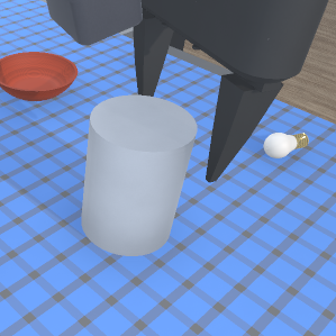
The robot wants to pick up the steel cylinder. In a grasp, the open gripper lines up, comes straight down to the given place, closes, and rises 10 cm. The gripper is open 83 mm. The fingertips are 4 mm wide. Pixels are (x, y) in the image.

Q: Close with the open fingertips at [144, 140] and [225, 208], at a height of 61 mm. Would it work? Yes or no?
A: No
